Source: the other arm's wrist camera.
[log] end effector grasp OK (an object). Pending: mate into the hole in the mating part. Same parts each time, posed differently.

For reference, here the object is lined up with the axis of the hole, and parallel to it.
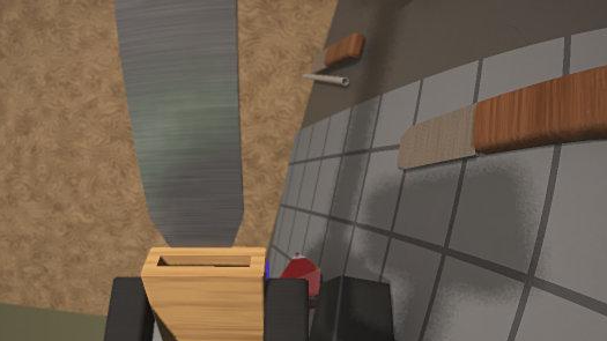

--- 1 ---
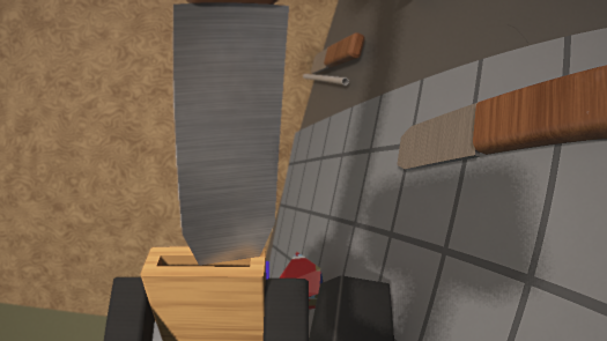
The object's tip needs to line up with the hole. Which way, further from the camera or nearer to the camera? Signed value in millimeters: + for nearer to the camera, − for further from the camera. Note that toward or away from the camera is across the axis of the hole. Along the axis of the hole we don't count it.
-1.7
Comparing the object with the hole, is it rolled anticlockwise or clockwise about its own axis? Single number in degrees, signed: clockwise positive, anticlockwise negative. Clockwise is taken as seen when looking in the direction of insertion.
-19
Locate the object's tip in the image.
(229, 259)
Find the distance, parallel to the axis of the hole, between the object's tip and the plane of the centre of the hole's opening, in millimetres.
0.7 mm

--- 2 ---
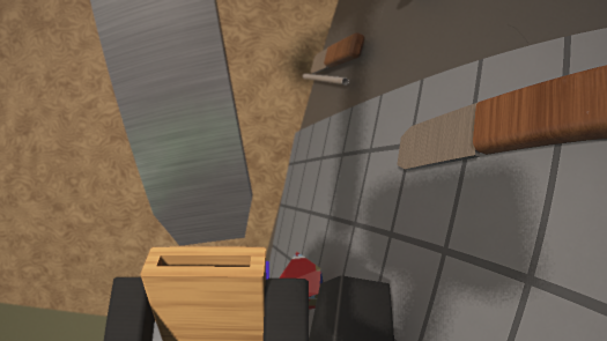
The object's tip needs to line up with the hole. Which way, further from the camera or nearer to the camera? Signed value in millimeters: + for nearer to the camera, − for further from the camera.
-4.6
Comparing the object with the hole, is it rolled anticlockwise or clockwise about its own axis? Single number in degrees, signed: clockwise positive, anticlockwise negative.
0
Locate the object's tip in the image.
(211, 240)
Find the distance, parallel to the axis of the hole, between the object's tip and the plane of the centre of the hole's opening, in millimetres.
8.5 mm

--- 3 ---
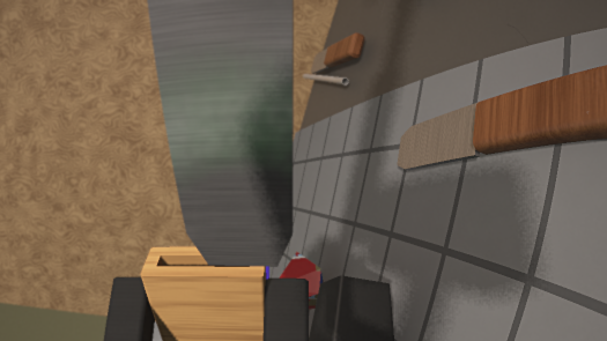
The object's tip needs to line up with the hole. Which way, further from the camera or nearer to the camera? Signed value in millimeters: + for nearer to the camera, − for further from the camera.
-9.6
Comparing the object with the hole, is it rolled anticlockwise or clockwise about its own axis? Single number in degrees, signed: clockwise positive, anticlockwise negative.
3
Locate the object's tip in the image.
(243, 264)
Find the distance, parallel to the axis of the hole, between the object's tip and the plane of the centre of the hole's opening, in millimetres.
5.9 mm

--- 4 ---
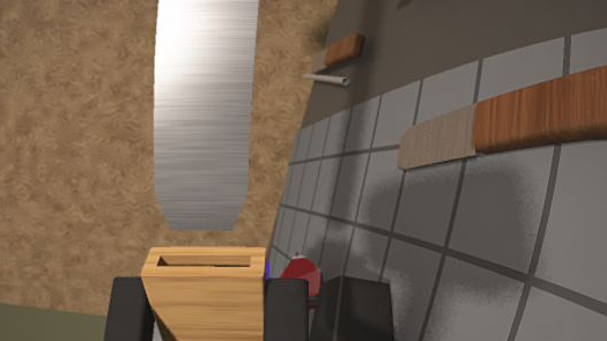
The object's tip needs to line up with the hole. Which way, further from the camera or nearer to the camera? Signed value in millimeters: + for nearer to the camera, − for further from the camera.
2.0
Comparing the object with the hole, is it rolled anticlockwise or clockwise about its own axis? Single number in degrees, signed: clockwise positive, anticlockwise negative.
-4
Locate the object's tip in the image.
(201, 229)
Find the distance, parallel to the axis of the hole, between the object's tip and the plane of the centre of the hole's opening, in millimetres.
6.9 mm

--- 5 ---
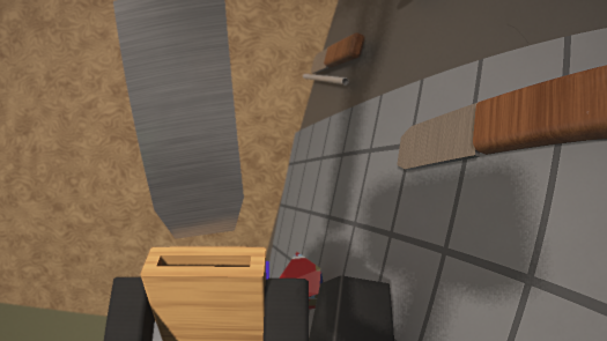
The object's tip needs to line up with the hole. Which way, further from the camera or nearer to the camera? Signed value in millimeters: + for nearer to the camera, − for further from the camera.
4.5
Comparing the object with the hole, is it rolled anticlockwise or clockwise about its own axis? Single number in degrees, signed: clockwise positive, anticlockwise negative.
-9
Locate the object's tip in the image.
(204, 233)
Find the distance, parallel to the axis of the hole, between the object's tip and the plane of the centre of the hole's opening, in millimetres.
3.9 mm

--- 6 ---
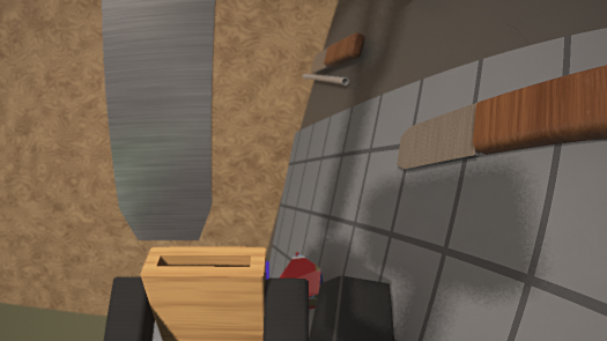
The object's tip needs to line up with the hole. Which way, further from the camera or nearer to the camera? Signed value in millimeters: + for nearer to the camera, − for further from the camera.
2.4
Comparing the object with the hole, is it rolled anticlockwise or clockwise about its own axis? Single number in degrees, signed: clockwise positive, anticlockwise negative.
-5
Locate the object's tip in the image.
(168, 238)
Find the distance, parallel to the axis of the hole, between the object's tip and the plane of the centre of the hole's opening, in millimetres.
5.8 mm

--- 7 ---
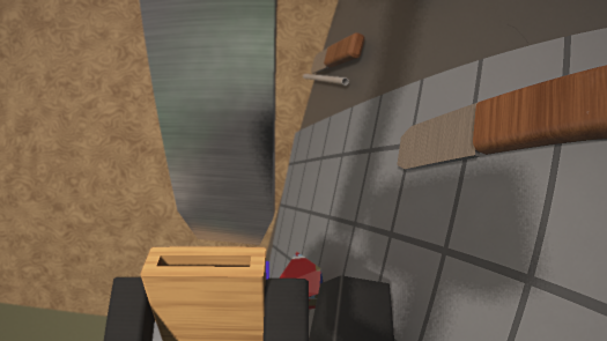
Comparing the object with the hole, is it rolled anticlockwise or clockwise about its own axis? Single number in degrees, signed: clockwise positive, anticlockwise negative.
7
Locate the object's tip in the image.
(228, 240)
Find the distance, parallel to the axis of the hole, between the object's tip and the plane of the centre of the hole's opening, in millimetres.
5.4 mm
